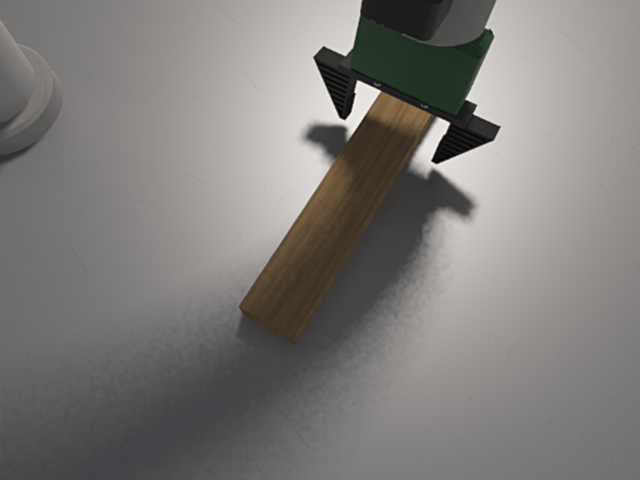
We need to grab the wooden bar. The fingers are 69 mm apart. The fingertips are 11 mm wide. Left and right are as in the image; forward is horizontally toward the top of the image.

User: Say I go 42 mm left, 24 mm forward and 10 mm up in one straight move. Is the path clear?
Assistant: No
